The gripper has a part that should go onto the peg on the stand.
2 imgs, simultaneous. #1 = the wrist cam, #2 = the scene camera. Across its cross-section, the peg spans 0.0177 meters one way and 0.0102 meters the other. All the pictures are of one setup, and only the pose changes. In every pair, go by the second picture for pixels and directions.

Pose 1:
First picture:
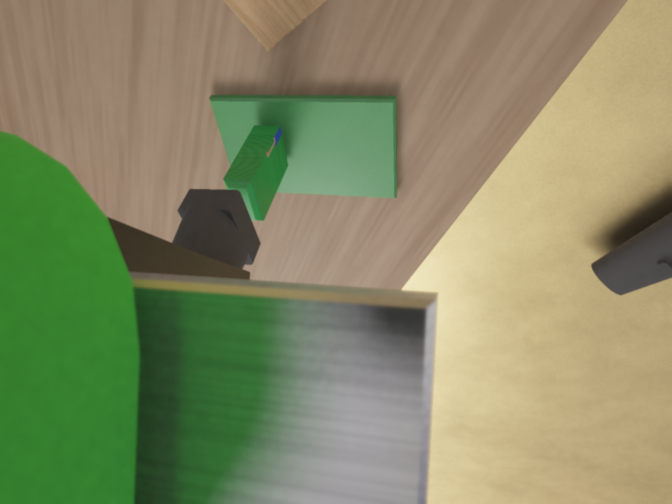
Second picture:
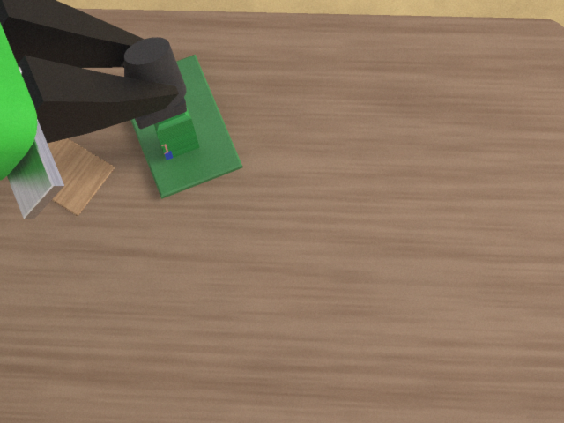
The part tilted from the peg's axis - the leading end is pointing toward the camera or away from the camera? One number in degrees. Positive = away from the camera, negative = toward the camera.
0
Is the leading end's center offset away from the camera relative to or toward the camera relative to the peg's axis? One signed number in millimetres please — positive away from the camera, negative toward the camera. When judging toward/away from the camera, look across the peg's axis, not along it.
-0.1
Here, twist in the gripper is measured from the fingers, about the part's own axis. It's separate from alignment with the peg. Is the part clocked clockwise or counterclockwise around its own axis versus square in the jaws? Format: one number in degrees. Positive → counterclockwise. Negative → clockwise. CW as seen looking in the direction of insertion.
0

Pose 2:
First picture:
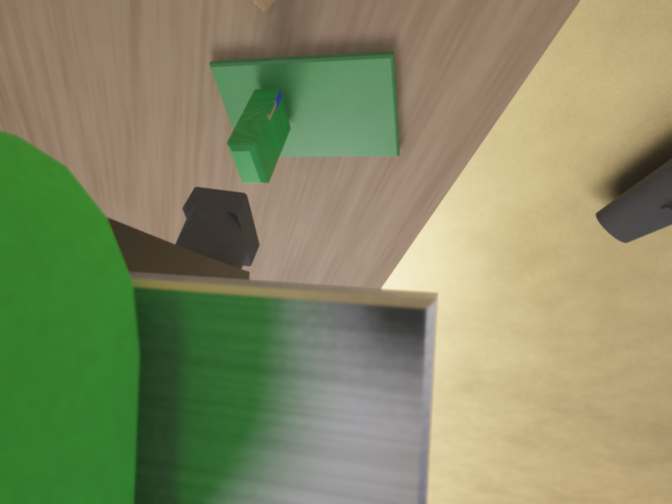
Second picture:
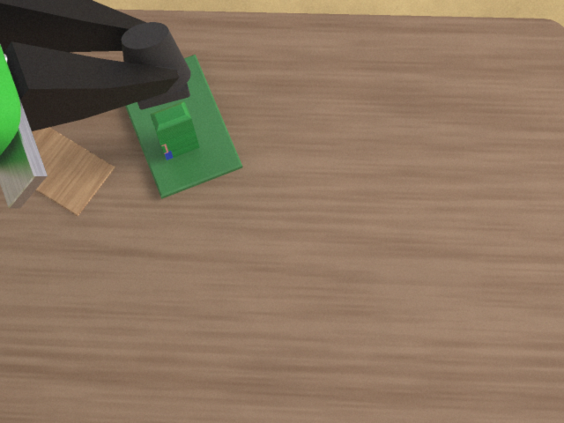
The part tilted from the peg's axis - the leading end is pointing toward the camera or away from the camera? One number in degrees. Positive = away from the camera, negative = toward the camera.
2
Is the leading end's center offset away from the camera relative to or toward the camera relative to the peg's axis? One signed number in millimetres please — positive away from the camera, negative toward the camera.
1.7
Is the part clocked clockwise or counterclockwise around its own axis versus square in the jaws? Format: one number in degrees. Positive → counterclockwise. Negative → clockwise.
-6
